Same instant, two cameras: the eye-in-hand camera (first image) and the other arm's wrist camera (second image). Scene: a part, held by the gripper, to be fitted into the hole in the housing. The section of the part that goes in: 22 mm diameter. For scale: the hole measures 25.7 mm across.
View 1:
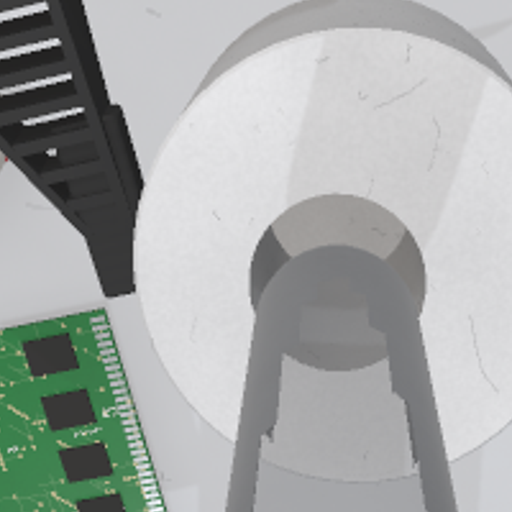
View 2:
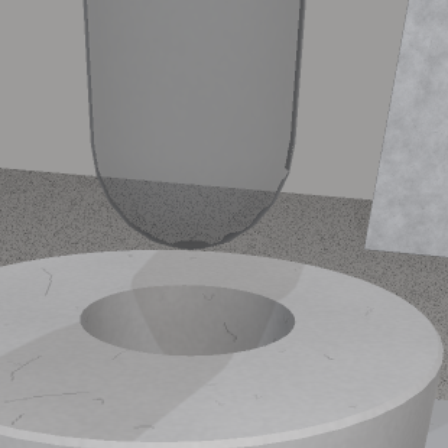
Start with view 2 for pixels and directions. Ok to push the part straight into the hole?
Yes. It's lined up and straight, so slide it straight in.
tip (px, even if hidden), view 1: (336, 307)
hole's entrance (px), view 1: (337, 285)
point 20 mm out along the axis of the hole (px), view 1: (336, 325)
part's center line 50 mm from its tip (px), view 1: (339, 435)
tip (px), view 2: (191, 244)
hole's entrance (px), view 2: (187, 316)
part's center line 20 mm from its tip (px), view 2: (193, 42)
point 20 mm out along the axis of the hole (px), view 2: (190, 132)
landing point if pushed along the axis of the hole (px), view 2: (189, 313)
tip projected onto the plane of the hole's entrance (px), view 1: (336, 292)
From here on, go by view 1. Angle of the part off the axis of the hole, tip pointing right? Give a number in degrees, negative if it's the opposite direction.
-1
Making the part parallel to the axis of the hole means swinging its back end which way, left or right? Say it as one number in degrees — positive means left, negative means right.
1
